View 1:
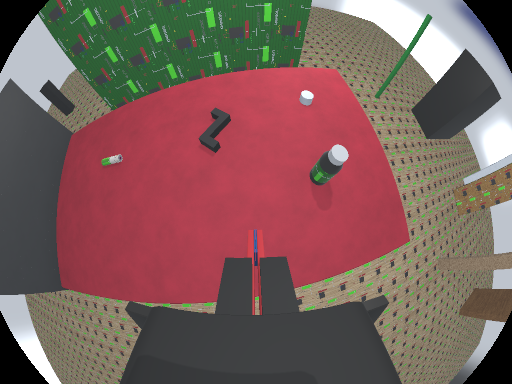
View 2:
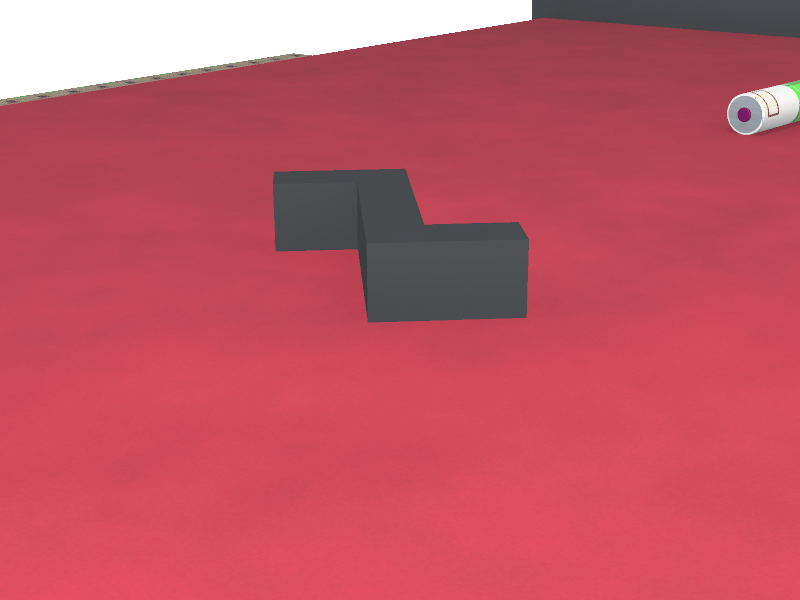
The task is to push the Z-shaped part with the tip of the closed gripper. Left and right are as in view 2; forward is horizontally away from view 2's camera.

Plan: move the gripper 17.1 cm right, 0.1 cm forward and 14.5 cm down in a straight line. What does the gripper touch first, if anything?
Nothing
